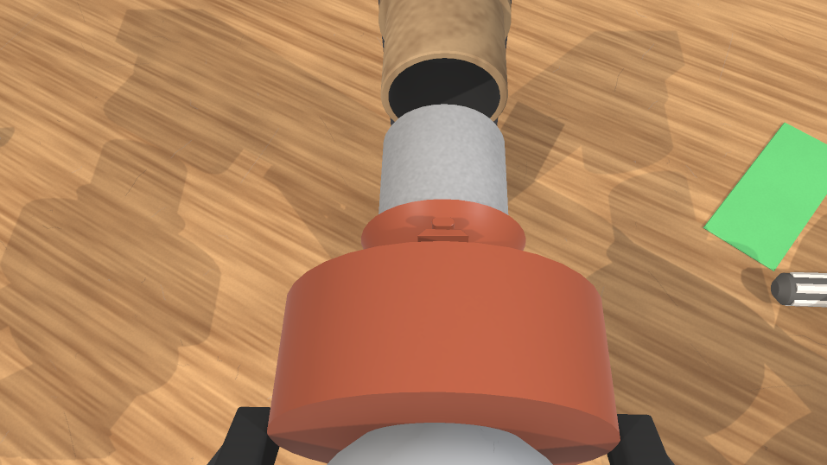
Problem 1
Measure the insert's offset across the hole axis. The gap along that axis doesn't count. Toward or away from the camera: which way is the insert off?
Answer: Toward the camera
